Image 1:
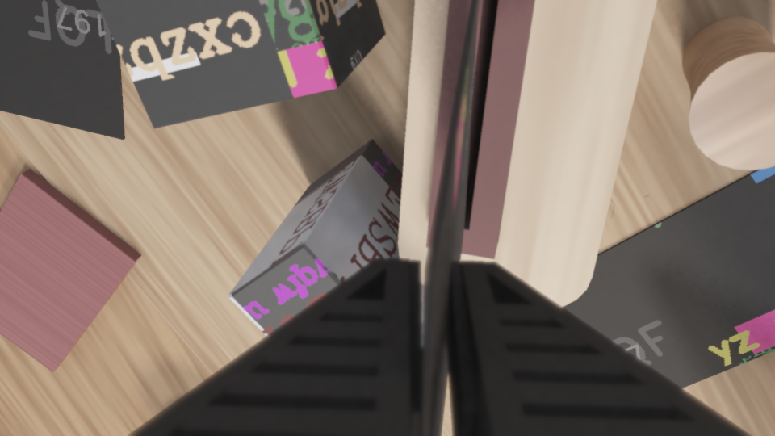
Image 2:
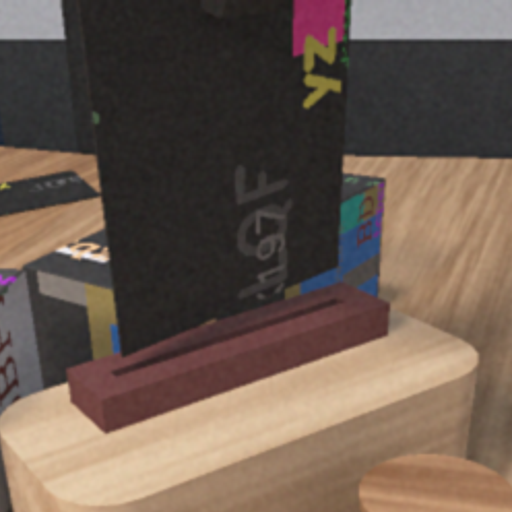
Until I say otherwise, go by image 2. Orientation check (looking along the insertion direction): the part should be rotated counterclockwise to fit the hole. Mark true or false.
False

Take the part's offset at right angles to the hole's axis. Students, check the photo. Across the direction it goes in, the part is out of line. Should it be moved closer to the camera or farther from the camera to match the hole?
Closer

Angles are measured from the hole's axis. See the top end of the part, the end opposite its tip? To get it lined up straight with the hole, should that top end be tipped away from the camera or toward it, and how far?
Away from the camera, 7 degrees.

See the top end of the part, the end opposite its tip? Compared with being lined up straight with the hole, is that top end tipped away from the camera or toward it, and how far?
Toward the camera, 7 degrees.

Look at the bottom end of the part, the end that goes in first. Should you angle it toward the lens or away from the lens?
toward
